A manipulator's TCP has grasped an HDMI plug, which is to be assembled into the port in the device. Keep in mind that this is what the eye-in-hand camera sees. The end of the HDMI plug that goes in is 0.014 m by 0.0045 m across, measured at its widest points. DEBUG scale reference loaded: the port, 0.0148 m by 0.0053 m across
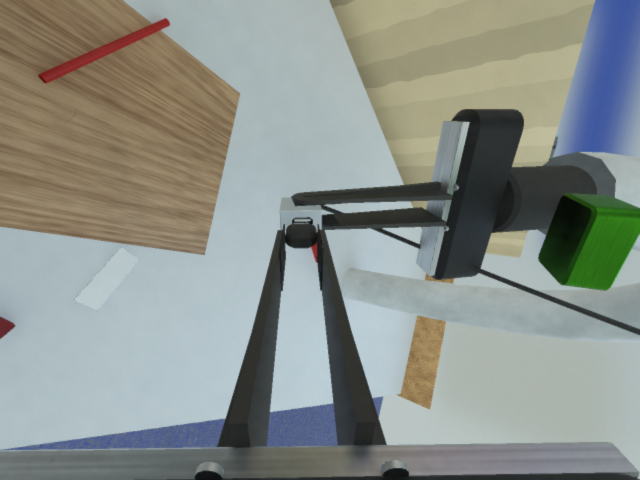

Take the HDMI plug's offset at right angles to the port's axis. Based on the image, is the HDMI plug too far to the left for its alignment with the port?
Yes

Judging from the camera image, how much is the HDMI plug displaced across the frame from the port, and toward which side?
1.1 mm toward the left

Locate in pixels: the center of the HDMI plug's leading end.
(301, 225)

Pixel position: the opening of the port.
(302, 220)

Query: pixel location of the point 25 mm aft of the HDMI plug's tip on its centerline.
(301, 241)

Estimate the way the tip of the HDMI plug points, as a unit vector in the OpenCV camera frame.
[-0.01, -0.40, 0.92]

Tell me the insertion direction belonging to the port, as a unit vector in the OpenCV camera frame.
[-0.03, -0.42, 0.91]

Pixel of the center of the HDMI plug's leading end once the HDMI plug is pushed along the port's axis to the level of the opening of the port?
(300, 221)

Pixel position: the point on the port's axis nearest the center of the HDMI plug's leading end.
(302, 225)
